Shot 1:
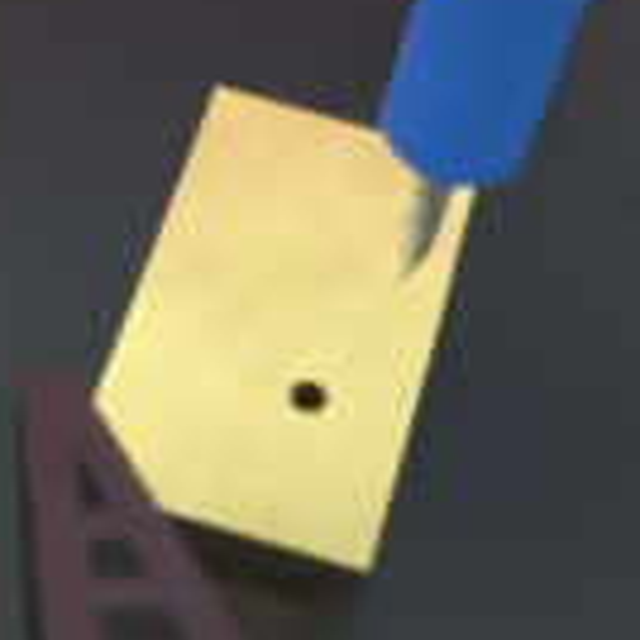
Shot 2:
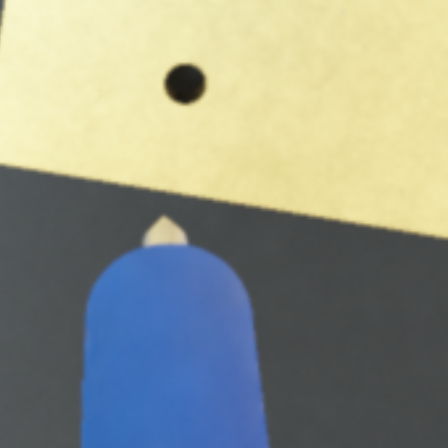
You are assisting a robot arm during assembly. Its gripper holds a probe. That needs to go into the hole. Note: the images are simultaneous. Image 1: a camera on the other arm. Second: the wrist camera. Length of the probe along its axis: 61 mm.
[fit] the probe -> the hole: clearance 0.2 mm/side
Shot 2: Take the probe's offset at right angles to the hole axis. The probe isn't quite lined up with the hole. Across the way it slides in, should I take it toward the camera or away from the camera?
toward
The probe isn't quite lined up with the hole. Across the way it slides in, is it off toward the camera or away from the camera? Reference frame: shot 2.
away
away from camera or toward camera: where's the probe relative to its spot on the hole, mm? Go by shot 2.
away from camera, 5 mm
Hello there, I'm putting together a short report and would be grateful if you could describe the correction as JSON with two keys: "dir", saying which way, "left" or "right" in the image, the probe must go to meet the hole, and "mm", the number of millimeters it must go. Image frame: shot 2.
{"dir": "right", "mm": 3}
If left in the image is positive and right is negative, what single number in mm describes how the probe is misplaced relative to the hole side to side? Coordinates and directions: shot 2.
+3 mm
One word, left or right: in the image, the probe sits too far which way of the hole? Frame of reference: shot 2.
left
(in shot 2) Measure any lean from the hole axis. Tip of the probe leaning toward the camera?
Yes
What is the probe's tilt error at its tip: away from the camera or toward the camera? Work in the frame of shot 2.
The tip is off by 2.5° toward the camera.
